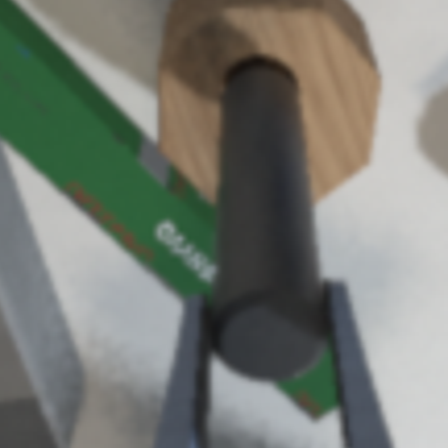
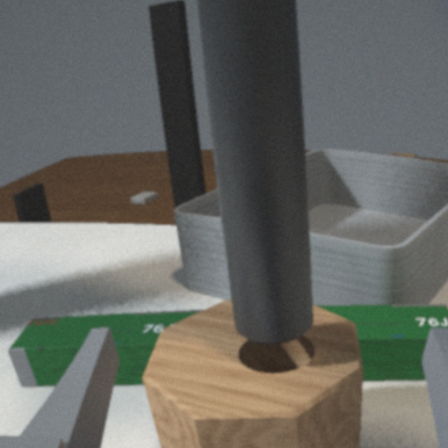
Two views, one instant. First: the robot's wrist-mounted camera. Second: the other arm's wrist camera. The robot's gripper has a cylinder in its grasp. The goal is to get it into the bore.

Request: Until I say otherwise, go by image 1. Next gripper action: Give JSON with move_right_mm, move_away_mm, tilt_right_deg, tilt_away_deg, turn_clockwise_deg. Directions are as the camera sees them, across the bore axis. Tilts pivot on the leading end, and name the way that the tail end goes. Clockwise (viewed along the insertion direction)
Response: {"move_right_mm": -0.1, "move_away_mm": 0.0, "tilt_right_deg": 0, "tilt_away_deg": 0, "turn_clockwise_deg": 0}

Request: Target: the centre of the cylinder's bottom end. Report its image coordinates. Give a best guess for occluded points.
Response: (261, 104)

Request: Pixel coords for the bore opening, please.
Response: (260, 93)

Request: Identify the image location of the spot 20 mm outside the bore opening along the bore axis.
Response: (261, 123)

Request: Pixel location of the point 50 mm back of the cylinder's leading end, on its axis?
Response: (264, 195)

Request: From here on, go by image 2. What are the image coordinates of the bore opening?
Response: (276, 351)

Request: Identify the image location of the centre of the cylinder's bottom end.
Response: (274, 327)

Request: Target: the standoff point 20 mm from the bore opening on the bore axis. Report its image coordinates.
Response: (271, 287)

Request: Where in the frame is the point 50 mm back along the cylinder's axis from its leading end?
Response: (259, 146)

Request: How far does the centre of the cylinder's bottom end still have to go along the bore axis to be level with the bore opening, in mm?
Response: 7.7 mm

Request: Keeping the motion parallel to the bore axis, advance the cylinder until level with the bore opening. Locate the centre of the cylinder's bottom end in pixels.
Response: (276, 351)

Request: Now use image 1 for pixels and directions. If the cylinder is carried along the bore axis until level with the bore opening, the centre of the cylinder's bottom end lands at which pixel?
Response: (260, 93)

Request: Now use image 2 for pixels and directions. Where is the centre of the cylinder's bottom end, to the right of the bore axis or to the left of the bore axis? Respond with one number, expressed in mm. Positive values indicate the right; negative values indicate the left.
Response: -0.1

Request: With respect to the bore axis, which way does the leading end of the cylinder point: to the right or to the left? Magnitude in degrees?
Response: 0°

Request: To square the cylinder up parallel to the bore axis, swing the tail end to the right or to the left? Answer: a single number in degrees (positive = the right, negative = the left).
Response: 0
